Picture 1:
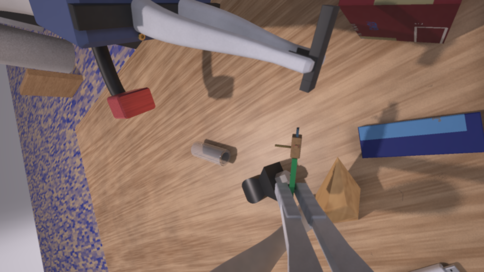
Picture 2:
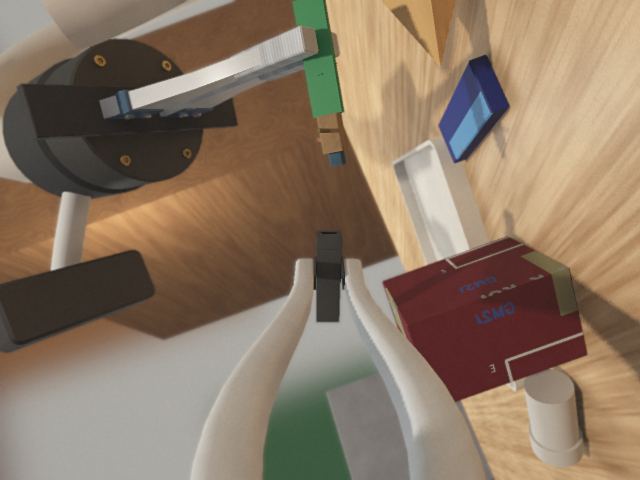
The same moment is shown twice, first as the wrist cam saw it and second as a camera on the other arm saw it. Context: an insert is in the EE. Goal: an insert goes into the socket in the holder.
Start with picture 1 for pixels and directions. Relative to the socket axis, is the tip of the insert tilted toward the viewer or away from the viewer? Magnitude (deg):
Away, 14°
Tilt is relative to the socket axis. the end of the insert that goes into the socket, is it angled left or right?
left
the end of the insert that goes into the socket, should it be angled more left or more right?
right
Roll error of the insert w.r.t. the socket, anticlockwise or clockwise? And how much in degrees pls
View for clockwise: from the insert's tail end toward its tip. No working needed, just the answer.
Clockwise, 20°
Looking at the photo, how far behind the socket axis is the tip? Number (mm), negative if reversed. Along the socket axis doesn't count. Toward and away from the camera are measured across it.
2.4
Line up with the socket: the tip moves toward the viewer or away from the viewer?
Toward
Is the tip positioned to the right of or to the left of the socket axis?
Right
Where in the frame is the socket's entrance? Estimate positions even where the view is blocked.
(307, 88)
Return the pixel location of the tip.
(297, 128)
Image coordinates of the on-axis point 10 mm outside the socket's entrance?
(302, 106)
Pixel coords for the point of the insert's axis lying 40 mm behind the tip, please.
(291, 188)
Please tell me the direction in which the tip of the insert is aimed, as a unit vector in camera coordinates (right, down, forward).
[0.03, -0.95, -0.30]
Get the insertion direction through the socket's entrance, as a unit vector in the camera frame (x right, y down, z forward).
[0.11, -0.82, -0.56]
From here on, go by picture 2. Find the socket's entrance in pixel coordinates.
(329, 232)
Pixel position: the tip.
(337, 165)
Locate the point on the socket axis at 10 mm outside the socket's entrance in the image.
(329, 207)
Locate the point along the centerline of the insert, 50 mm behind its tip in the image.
(311, 15)
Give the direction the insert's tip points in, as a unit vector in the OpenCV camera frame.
[0.18, 0.97, 0.17]
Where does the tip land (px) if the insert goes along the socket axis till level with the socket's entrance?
(336, 232)
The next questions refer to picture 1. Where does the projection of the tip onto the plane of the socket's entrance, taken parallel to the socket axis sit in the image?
(310, 87)
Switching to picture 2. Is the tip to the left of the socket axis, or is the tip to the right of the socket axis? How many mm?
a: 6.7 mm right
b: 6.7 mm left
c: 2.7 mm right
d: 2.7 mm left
c
